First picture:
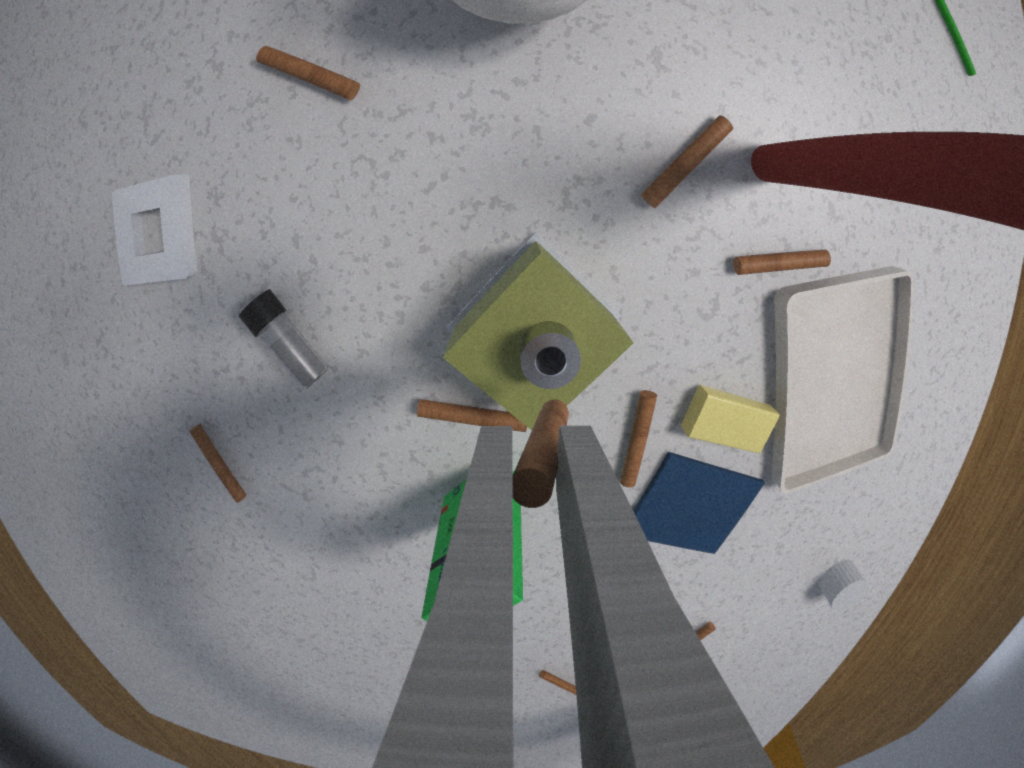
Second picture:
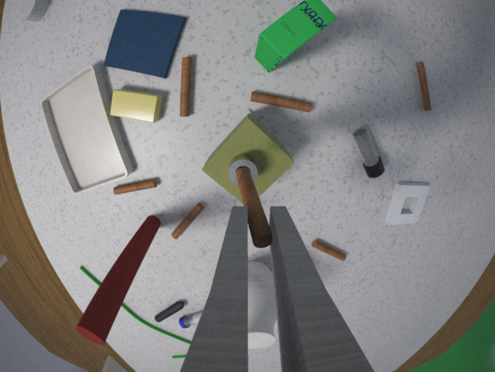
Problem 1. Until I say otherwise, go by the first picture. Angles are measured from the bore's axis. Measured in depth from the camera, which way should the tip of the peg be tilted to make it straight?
Toward the camera
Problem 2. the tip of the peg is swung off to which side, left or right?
right
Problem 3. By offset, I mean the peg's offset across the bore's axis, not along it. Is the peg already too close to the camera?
No
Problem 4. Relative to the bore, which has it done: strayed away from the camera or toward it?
away
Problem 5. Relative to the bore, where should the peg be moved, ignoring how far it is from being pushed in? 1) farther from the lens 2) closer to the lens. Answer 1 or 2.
2
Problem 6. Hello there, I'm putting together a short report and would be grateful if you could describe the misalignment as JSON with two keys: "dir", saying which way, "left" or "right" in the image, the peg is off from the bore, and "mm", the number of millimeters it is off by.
{"dir": "left", "mm": 2.0}
